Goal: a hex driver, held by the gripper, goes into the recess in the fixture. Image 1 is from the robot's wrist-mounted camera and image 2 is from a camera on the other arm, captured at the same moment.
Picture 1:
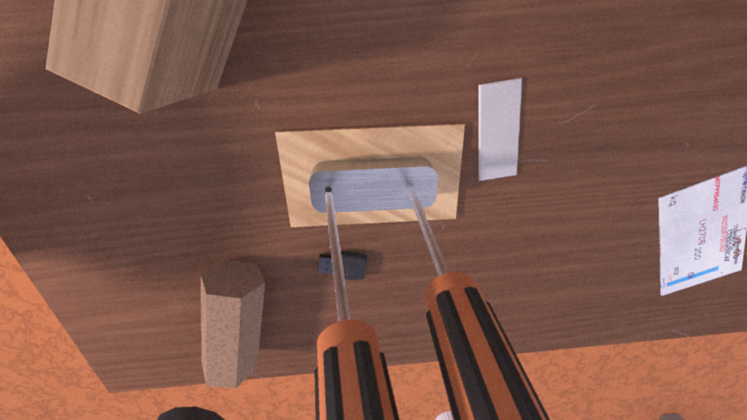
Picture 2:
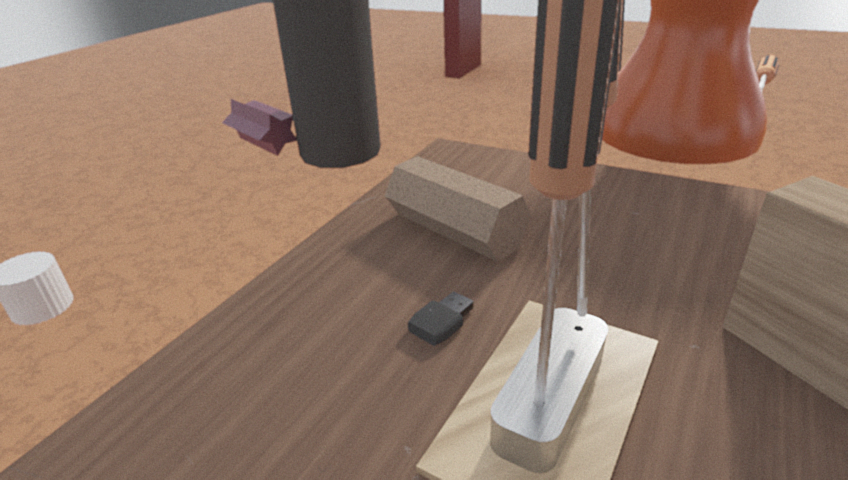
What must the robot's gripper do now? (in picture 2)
Swing the hex driver's tail end 5° right and 6° away from the camera, pivoting on its tip. Move the hex driver 0.8 mm away from the camera. Then push it straight in.
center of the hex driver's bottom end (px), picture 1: (328, 194)
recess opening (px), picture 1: (328, 189)
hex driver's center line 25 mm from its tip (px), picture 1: (332, 221)
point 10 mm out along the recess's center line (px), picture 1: (326, 197)
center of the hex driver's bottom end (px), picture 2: (582, 314)
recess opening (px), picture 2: (578, 328)
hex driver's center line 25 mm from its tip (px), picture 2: (583, 263)
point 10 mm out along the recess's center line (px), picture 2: (581, 308)
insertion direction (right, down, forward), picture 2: [0.05, 0.84, 0.53]
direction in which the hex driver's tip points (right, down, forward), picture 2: [0.15, 0.79, 0.59]
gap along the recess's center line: 7.8 mm
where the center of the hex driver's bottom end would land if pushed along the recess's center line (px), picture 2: (579, 330)
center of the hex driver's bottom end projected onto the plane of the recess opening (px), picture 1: (329, 188)
